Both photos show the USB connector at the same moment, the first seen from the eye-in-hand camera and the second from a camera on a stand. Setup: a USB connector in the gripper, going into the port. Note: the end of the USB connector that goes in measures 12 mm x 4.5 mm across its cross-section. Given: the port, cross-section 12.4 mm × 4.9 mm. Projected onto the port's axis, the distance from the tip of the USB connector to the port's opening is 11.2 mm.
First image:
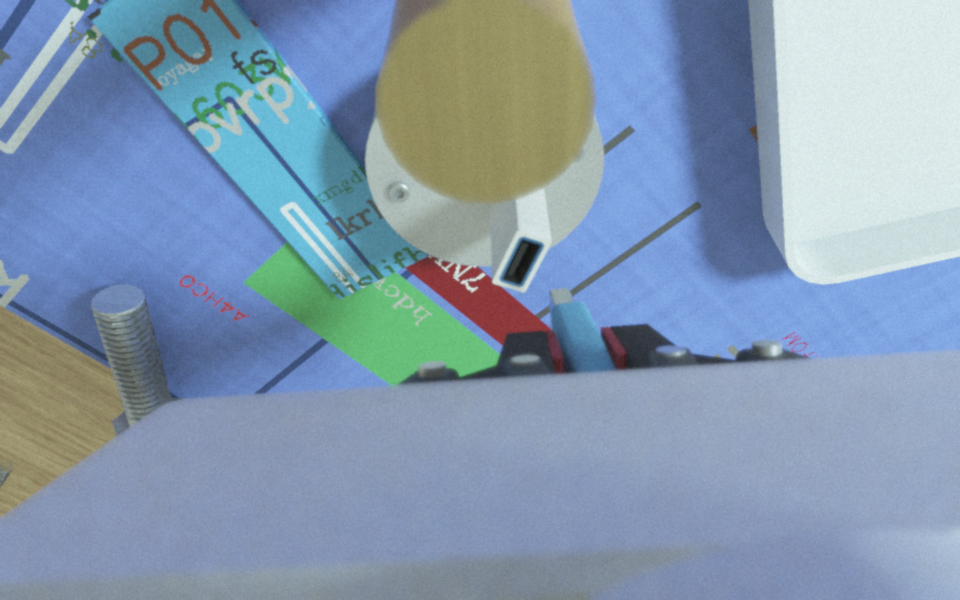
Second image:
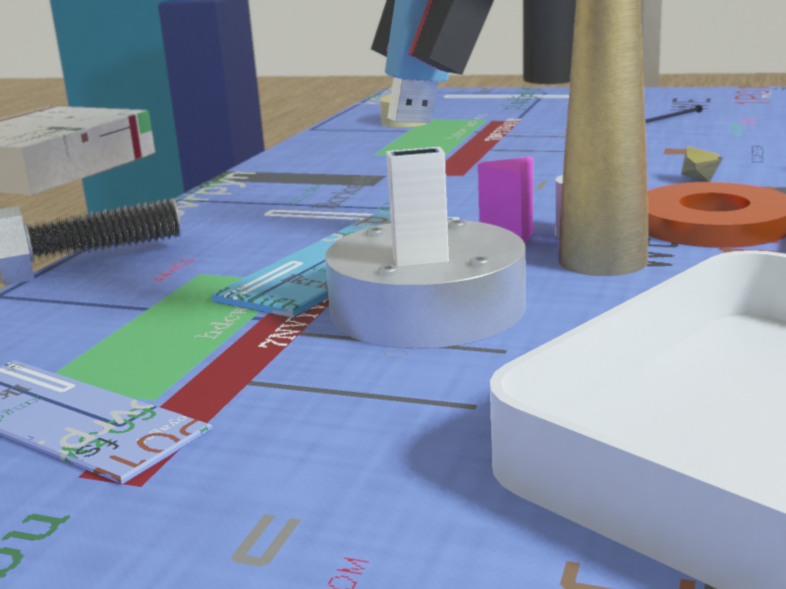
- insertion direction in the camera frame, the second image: [0.06, 0.93, 0.36]

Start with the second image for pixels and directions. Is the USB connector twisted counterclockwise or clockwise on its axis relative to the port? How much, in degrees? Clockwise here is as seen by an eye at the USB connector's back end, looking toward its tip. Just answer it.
counterclockwise, 26°

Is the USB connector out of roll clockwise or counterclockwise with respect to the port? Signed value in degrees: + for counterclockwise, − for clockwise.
26
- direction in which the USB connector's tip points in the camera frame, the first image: [-0.09, -0.45, 0.89]
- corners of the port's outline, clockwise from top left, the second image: (393, 152), (434, 148), (437, 152), (395, 155)
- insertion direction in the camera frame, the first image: [-0.01, -0.62, 0.78]

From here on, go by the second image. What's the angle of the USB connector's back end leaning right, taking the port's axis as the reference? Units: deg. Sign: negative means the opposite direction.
12

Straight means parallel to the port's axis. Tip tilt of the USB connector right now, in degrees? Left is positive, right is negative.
+12°

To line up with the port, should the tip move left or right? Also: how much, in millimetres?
right, 1 mm

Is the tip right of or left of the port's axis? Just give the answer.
left
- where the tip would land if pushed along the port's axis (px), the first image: (555, 282)
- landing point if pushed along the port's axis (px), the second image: (411, 160)
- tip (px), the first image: (559, 311)
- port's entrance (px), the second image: (415, 152)
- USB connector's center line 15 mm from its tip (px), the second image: (417, 66)
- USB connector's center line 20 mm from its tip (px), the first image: (577, 357)
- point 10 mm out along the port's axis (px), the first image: (523, 288)
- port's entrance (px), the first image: (521, 262)

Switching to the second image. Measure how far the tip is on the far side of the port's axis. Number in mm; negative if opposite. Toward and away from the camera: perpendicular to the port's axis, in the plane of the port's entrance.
-10

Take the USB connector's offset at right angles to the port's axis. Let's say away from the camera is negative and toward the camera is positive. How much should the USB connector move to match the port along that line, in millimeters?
-10 mm
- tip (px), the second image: (409, 121)
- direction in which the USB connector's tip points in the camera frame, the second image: [-0.15, 0.93, 0.34]

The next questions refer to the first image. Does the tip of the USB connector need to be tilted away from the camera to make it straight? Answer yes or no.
no

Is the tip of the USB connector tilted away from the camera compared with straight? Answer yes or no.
yes
